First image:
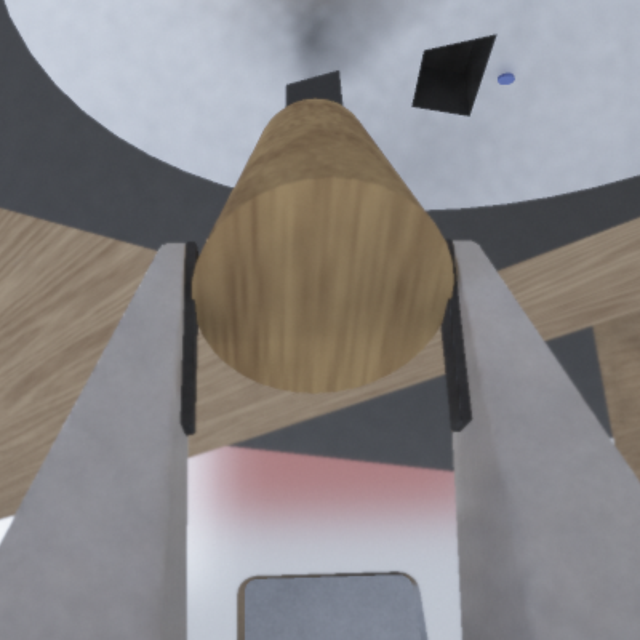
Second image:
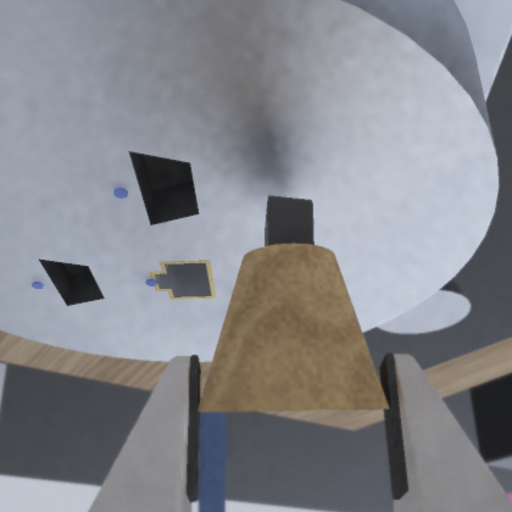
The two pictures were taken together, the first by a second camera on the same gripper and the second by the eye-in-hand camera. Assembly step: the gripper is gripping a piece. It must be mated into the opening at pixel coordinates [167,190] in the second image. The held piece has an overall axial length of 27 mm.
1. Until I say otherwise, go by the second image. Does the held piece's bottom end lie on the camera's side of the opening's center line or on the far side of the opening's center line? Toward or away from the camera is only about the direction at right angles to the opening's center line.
camera's side

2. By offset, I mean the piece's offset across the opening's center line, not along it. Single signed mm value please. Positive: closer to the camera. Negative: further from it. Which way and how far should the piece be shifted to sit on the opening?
-2

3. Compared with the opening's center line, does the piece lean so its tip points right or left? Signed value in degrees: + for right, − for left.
-1

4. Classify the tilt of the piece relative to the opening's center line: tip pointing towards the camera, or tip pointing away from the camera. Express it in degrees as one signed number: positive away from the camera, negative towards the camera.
-18

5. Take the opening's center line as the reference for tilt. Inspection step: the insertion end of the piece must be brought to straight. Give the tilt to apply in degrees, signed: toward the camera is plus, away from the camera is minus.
-18°

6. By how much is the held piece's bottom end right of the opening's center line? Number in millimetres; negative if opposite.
17

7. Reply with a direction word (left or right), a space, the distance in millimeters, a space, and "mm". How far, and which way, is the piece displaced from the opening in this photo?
right 17 mm

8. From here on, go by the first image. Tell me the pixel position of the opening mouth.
[449, 79]

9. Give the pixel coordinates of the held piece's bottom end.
[310, 118]

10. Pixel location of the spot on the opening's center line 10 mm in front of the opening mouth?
[458, 151]

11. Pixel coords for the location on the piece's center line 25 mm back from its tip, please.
[320, 281]

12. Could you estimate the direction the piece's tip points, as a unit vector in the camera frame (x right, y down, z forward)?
[-0.01, -0.72, 0.70]

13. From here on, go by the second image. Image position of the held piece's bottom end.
[287, 211]

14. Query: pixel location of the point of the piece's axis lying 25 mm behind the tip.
[291, 392]

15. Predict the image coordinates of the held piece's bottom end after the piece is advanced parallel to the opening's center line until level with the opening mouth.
[286, 184]

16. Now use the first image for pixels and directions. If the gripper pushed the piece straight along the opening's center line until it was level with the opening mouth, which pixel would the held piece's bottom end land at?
[308, 85]
